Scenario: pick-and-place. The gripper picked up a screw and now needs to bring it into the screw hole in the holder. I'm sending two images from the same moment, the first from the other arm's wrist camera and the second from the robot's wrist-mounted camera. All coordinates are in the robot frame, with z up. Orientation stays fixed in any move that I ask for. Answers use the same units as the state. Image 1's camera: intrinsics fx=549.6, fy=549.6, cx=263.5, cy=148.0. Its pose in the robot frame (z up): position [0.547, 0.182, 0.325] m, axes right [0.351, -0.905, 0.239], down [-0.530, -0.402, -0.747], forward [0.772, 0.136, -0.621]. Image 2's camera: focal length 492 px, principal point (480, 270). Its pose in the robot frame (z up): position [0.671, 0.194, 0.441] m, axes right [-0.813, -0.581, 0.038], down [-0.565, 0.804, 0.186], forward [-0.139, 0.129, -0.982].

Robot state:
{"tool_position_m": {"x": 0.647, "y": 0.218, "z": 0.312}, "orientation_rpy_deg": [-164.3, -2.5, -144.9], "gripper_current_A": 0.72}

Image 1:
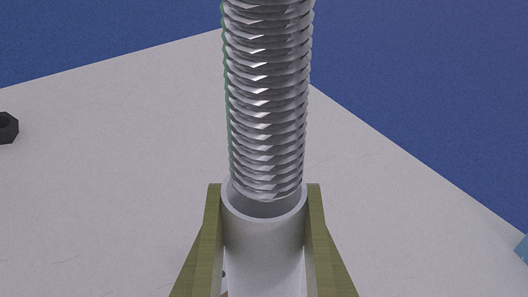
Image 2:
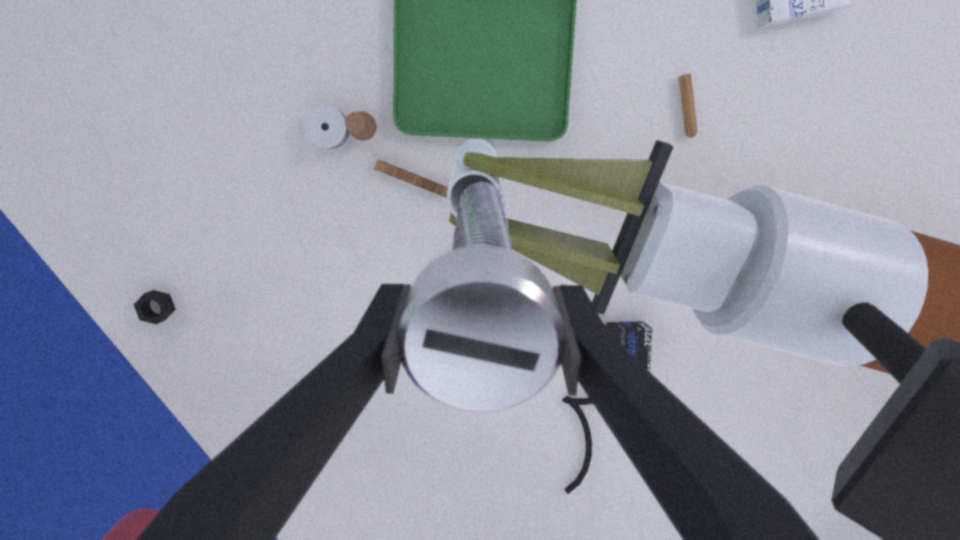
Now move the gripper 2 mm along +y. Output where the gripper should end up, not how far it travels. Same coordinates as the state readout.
{"x": 0.647, "y": 0.220, "z": 0.312}
